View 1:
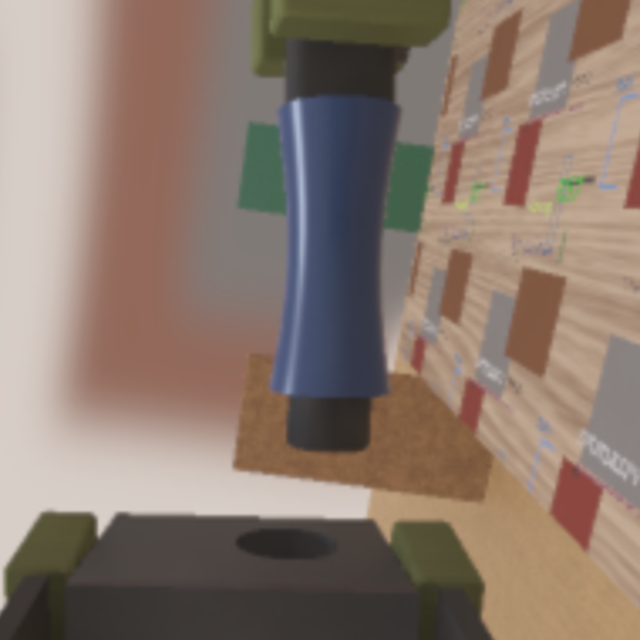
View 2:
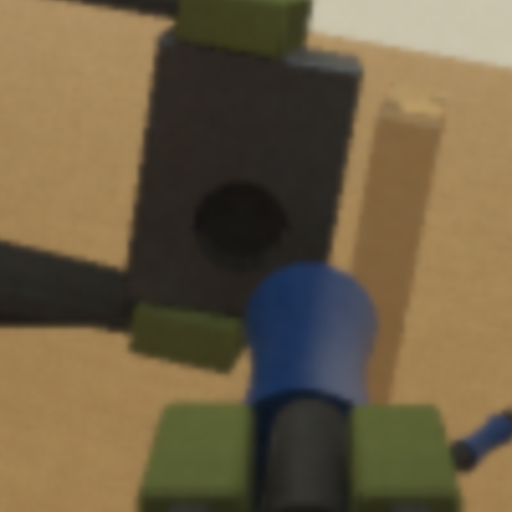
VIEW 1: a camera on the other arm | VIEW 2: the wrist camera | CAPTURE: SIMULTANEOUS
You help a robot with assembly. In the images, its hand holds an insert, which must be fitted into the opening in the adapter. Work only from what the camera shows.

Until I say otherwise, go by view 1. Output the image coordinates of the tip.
(327, 445)
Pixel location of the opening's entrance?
(287, 543)
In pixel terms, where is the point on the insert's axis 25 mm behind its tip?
(334, 261)
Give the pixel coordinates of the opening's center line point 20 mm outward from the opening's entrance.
(291, 382)
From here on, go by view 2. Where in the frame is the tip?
(311, 306)
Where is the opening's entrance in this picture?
(240, 227)
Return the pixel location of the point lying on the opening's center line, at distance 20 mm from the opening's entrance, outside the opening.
(230, 273)
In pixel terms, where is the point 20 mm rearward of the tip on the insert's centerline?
(308, 367)
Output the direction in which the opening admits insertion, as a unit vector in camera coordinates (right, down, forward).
[0.00, -0.21, 0.98]
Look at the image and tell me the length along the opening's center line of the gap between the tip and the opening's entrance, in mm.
10.5
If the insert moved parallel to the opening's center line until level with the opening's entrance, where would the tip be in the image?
(311, 279)
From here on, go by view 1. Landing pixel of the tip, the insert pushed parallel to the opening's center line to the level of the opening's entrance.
(325, 520)
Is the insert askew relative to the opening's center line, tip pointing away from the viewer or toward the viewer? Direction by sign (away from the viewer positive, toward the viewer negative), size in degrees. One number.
+1
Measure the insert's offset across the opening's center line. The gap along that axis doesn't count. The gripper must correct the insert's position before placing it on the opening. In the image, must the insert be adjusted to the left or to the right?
To the left
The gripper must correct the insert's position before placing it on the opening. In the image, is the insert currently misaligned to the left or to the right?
To the right
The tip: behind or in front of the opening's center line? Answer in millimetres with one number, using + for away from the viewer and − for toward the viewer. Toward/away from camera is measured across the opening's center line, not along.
+11.2
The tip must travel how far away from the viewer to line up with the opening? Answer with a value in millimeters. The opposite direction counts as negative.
-11.2
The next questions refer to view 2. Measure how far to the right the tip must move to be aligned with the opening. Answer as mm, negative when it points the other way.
-10.4
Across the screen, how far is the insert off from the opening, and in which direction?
10.4 mm to the right
